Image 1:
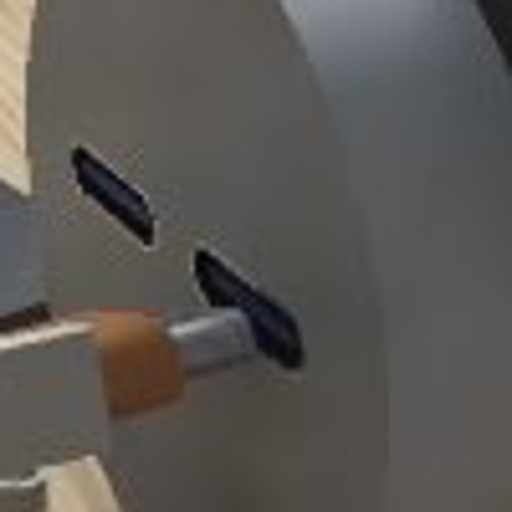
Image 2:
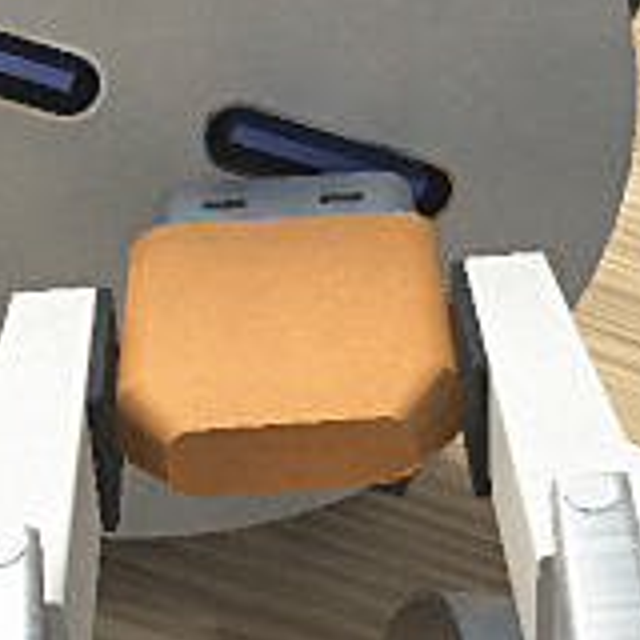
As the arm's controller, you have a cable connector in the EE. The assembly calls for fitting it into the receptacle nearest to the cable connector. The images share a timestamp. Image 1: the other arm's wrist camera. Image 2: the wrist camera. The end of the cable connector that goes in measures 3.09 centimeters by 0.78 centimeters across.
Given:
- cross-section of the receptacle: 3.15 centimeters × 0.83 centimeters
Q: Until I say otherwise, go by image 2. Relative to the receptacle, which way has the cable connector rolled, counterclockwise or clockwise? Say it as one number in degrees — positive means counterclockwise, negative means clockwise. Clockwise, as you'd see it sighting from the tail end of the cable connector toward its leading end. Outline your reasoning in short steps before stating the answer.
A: Across its leading end, its midline runs from (156, 211) to (411, 195)
Matched to the receptacle, that would run from (162, 167) to (401, 238)
So it's rolled about 24° counterclockwise
Answer: 24

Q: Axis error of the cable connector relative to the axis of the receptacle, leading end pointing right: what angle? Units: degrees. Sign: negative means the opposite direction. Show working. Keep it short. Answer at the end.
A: Leading end at (284, 203)
30 mm back along its center line: (288, 356)
If it were straight, that would be at (294, 344)
The difference has a component of 7.4 px left
At about 9.58 px/mm, that's 7.4 / 9.58 = 0.8 mm
Its tail end leans asin(0.8 / 30) = 2° that way, so its leading end points right
Answer: 2

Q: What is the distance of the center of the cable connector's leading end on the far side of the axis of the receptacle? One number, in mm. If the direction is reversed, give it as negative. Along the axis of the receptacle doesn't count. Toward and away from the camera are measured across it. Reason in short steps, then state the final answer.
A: Image 2: leading end at (284, 203), receptacle at (330, 165)
Image 1: leading end at (209, 331), receptacle at (245, 307)
Let g be the gap along the axis, d the offset away from image 2's camera, and s the offset to the right in image 2
s ≈ -5.9 mm
In image 2 it looks 3.9 mm out along the axis: 0.48 g + 0.88 d + 0.03 s = 3.9
In image 1 it looks 5.8 mm out along the axis: 0.9 g + 0.04 d - 0.43 s = 5.8
Solving: g = 3.5 mm, d = 2.7 mm
Answer: 2.7

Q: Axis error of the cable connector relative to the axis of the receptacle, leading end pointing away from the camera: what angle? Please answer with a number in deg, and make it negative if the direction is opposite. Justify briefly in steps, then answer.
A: Leading end at (284, 203)
30 mm back along its center line: (288, 356)
If it were straight, that would be at (294, 344)
The difference has a component of 11.7 px farther from the camera
At about 7.97 px/mm, that's 11.7 / 7.97 = 1.5 mm
Its tail end leans asin(1.5 / 30) = 3° that way, so its leading end points closer to the camera
Answer: -3
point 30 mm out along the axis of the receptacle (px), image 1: (49, 352)
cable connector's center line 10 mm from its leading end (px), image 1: (146, 349)
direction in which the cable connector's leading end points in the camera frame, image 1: [0.92, -0.24, 0.32]
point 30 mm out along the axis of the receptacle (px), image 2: (347, 298)
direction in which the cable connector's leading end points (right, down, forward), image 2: [-0.09, -0.47, 0.88]
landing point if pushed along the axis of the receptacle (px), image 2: (283, 189)
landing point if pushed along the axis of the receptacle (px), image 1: (230, 326)
